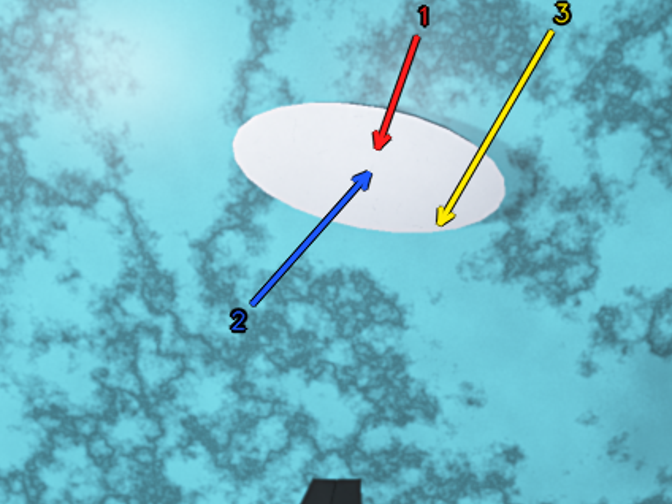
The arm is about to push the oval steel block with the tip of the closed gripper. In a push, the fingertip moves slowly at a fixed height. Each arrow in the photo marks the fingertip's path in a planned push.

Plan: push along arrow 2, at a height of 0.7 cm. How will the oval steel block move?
It slides along with almost no turn.
